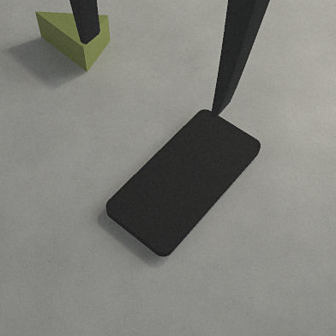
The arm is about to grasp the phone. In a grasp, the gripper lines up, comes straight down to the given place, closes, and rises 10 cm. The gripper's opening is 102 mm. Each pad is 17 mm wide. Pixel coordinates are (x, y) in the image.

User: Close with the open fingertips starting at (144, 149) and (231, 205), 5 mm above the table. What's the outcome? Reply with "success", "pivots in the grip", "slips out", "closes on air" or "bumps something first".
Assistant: success
